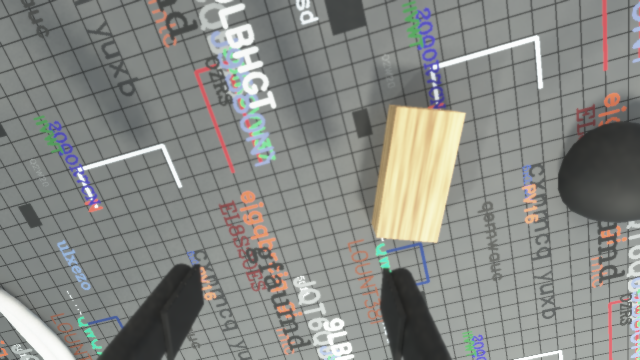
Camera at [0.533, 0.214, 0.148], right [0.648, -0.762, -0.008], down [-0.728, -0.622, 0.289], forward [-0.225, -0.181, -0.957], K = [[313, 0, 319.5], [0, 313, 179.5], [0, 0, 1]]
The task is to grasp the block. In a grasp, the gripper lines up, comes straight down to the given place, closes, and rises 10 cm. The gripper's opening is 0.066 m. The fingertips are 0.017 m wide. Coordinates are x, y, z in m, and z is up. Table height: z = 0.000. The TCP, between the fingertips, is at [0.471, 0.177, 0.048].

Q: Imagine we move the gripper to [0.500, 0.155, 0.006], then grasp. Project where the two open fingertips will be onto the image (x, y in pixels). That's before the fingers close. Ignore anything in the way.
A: [303, 218] and [437, 220]

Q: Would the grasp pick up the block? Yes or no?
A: Yes

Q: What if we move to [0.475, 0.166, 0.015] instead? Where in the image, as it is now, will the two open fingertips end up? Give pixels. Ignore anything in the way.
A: [251, 249] and [390, 252]

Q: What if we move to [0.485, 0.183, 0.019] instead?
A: [232, 216] and [381, 219]

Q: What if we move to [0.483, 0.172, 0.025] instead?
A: [245, 239] and [397, 242]

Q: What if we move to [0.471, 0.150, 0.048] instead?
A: [259, 322] and [431, 326]

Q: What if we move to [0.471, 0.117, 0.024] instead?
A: [324, 322] and [462, 325]

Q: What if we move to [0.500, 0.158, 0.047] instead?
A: [292, 258] and [473, 262]

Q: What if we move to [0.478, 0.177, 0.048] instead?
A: [213, 271] and [394, 275]
